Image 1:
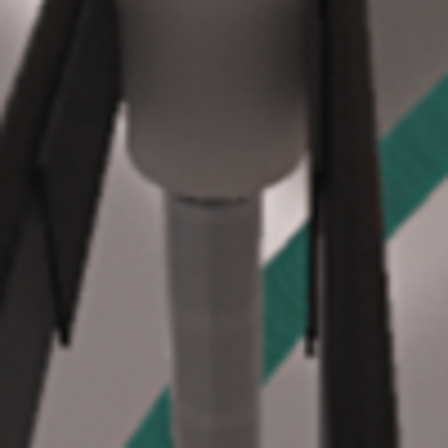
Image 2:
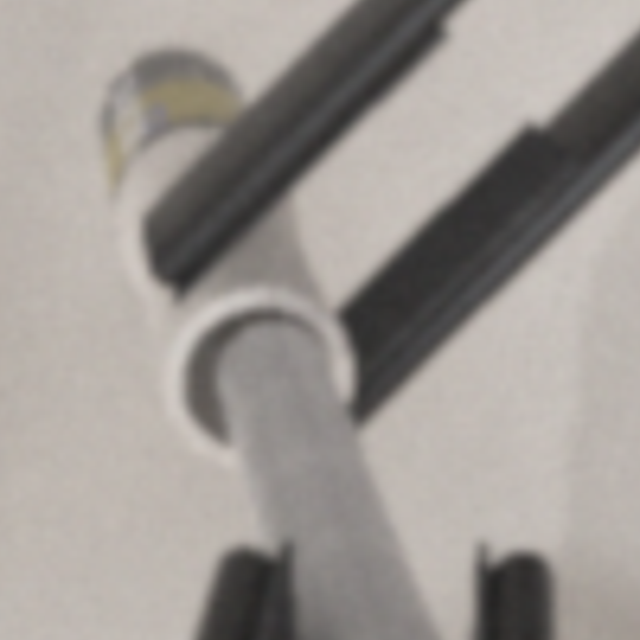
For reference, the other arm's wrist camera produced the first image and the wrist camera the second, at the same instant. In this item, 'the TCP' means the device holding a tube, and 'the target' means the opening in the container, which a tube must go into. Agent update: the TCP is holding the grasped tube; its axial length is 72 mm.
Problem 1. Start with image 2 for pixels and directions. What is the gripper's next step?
It's lined up and straight, so slide it straight in.
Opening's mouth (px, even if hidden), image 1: (216, 147)
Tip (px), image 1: (212, 176)
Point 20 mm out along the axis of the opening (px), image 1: (220, 287)
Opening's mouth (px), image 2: (259, 381)
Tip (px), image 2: (272, 374)
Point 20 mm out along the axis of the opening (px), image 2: (286, 459)
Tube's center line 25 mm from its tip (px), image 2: (305, 475)
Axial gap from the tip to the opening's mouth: 2 mm
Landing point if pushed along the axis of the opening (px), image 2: (269, 365)
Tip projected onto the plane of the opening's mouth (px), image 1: (211, 157)
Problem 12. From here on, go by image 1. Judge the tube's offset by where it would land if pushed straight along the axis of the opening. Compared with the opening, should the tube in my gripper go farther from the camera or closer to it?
It should go farther from the camera.
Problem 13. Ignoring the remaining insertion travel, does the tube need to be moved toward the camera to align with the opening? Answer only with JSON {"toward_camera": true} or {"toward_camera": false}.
{"toward_camera": false}
